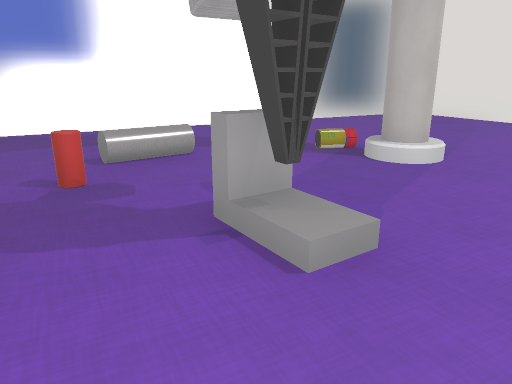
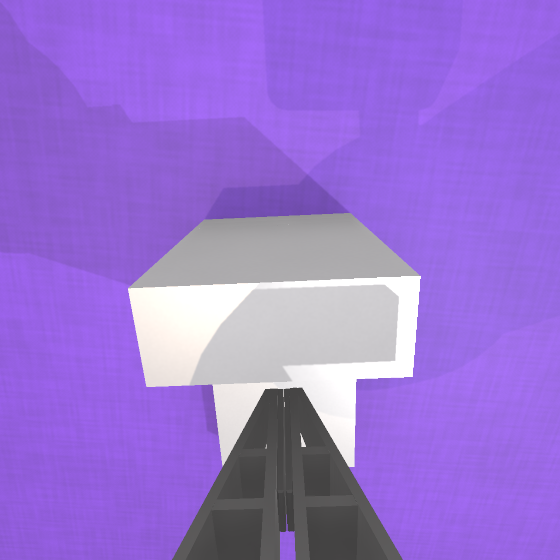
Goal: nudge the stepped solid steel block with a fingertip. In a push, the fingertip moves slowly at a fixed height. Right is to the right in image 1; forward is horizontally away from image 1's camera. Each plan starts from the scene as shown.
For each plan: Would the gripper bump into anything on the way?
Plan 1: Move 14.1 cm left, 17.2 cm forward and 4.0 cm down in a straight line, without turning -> Yes.
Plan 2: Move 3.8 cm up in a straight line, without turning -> No.
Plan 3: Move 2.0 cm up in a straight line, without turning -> No.
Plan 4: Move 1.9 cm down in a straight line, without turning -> No.
